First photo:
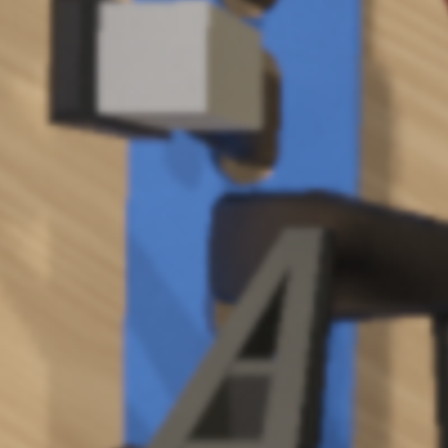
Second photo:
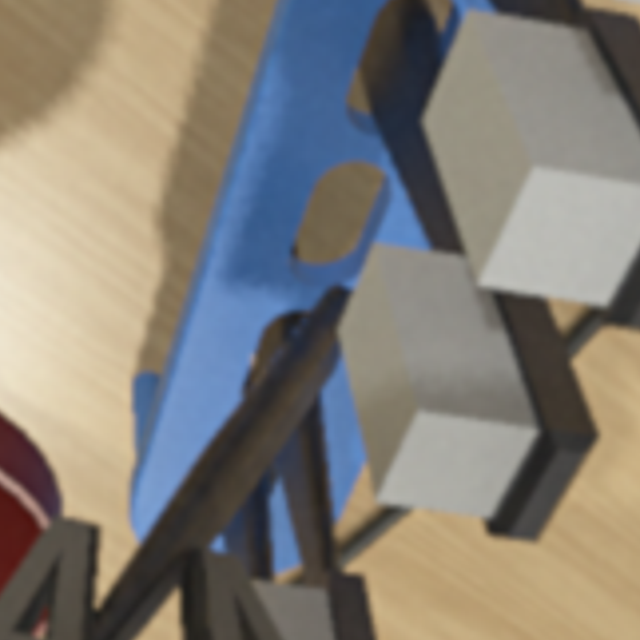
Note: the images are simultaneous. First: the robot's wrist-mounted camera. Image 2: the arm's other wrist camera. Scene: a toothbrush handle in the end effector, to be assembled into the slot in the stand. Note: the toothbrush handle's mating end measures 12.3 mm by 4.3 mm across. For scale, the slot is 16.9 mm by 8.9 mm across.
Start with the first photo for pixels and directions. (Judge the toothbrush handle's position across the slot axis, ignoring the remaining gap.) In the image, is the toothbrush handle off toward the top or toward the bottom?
Top
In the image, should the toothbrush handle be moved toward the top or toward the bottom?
Bottom
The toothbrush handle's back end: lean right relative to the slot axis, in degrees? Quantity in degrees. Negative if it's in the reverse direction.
28.2
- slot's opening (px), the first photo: (241, 281)
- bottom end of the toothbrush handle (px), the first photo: (219, 247)
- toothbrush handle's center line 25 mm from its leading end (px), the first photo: (284, 253)
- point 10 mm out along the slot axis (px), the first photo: (221, 284)
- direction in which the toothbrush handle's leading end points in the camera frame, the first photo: [-0.28, -0.01, 0.96]
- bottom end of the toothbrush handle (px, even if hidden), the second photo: (341, 316)
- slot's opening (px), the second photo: (339, 227)
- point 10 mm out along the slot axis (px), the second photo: (352, 279)
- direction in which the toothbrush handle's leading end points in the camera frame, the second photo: [0.47, -0.55, 0.69]
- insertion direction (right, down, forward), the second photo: [0.01, -0.70, 0.71]
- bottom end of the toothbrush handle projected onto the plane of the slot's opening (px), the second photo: (328, 258)
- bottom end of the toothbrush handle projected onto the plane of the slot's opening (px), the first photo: (241, 246)
